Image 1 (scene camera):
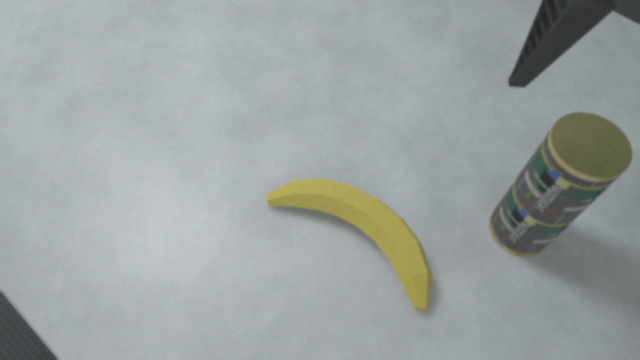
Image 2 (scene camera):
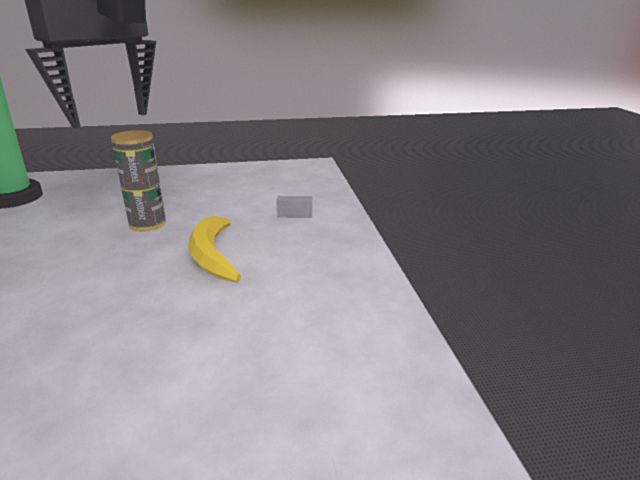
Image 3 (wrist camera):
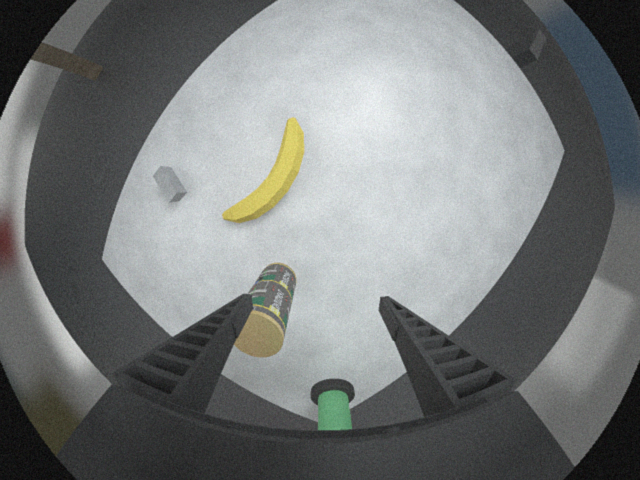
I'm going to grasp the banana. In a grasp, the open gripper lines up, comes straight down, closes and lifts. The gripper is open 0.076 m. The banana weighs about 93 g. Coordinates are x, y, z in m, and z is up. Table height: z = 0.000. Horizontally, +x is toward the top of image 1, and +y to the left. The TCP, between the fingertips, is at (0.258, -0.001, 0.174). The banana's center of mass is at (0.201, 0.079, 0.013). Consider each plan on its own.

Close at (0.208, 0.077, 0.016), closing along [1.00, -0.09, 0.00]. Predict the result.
It slips out of the fingers as they lift.

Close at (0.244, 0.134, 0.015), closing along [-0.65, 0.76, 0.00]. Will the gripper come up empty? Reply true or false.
true

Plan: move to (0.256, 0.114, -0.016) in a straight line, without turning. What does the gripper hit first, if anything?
The banana

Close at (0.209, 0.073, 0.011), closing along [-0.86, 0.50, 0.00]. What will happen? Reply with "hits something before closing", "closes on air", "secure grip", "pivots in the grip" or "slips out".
secure grip

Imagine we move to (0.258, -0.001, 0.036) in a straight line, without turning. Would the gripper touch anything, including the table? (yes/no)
no

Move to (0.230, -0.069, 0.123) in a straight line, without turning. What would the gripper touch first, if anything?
The can
